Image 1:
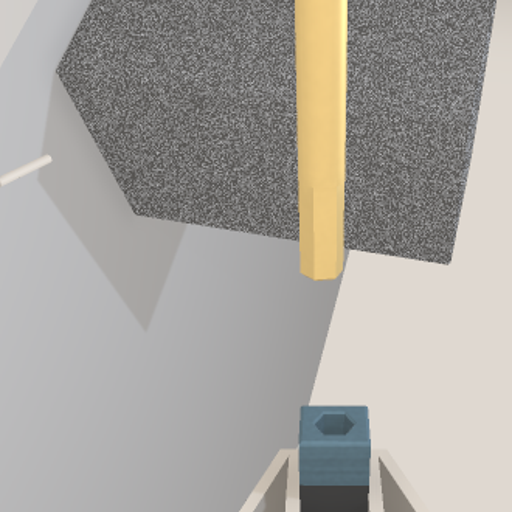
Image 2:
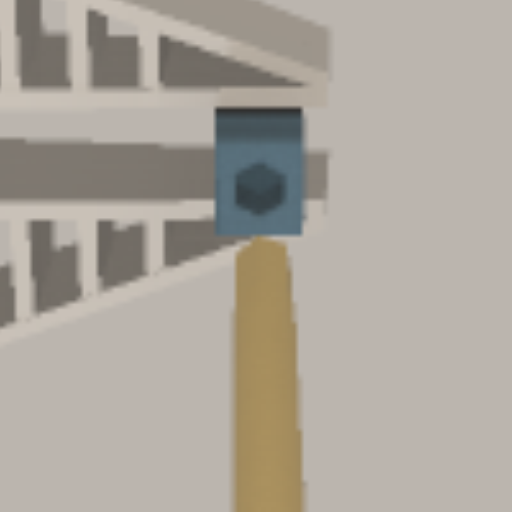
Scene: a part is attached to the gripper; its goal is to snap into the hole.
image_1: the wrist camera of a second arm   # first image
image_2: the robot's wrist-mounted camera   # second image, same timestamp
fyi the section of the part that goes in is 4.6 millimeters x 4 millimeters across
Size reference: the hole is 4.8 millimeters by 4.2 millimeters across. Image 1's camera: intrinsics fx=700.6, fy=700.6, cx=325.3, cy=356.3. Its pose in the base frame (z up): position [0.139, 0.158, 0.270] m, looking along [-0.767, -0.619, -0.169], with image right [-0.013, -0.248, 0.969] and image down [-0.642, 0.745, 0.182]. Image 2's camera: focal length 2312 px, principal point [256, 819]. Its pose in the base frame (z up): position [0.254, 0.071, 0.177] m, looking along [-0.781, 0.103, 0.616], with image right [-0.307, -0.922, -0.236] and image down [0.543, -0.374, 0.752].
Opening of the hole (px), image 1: [334, 422]
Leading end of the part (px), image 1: [321, 273]
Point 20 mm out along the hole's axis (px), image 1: [335, 271]
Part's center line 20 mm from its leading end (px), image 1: [321, 72]
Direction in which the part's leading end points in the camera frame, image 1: [0.00, 0.85, 0.53]
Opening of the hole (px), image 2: [259, 190]
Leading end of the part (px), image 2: [263, 261]
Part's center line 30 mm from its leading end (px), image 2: [267, 431]
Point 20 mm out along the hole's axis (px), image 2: [258, 281]
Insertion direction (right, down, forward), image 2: [0.00, -0.58, 0.81]
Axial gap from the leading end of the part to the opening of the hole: 19.6 mm
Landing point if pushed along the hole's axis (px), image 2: [263, 173]
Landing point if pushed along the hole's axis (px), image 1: [322, 420]
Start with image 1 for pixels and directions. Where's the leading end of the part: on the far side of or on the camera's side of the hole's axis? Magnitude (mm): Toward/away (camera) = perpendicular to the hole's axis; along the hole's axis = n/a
Far side, 0.4 mm
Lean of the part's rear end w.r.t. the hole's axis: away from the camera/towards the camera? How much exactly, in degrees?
0 degrees
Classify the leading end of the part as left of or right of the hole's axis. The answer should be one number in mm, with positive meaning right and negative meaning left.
-1.5
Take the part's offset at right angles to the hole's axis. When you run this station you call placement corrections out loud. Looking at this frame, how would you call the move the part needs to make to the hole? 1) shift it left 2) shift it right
2
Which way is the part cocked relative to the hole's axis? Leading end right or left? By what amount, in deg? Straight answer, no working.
0 degrees
